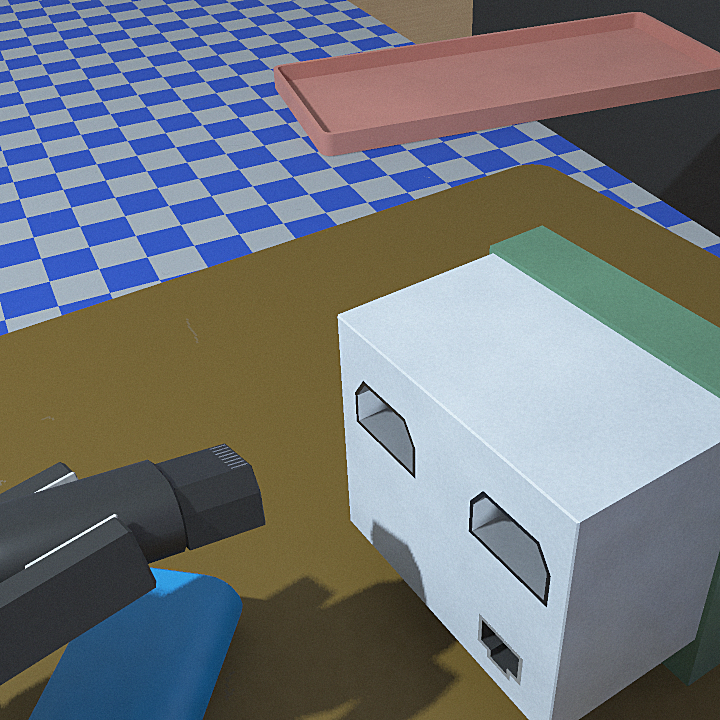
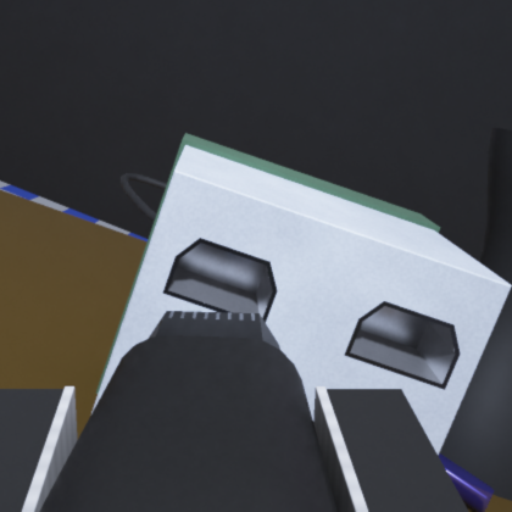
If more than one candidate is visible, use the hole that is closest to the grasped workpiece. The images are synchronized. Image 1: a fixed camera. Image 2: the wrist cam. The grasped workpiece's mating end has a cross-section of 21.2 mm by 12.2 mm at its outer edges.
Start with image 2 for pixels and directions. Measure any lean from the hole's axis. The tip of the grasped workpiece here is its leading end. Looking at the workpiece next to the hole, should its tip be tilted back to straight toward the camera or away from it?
Its tip should be tilted back toward the camera.
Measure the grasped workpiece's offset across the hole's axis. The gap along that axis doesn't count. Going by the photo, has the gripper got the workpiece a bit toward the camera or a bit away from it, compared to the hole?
A bit toward the camera, 1.0 mm.
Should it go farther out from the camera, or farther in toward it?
Farther out from the camera, 1.0 mm.
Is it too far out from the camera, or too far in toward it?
Too far in toward the camera, 1.0 mm.
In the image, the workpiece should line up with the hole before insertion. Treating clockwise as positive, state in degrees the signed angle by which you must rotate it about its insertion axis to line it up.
+19°
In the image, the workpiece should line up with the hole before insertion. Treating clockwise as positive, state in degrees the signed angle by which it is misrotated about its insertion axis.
-19°
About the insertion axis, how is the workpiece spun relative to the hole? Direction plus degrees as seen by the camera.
CCW 19°
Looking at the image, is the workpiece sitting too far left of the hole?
Yes
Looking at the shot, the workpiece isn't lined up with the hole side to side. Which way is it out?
Left
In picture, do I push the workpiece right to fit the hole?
Yes
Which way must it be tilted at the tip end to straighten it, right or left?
left
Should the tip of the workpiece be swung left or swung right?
It should be swung left.
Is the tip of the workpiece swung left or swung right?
It's swung right.
